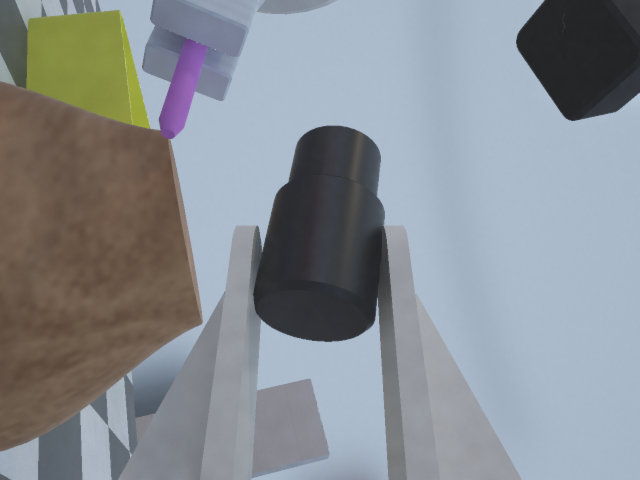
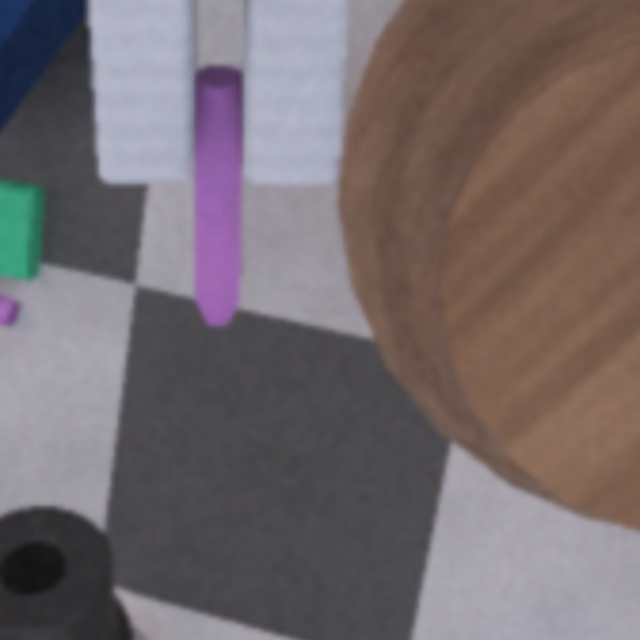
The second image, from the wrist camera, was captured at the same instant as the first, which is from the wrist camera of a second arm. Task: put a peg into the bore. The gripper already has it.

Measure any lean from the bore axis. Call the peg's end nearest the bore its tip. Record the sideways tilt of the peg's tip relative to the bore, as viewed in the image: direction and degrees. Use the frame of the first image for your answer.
Right, 3°
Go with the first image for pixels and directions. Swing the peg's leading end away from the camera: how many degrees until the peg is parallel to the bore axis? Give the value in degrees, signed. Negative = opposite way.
0
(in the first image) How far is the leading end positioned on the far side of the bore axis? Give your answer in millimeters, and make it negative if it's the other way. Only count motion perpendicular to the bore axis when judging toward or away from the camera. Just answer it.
+14
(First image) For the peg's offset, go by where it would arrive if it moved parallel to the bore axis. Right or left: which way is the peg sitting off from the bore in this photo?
left
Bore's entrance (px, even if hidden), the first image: (338, 154)
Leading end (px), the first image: (168, 134)
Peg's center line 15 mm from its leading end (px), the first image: (185, 77)
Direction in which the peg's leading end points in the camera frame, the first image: [-0.09, 0.84, -0.53]
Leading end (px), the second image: (217, 319)
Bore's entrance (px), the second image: (33, 564)
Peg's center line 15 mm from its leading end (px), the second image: (218, 199)
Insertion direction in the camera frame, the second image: [-0.03, 0.82, 0.57]
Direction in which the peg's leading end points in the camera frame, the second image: [-0.02, 0.85, 0.53]
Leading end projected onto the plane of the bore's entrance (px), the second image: (217, 356)
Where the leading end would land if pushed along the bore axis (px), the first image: (159, 155)
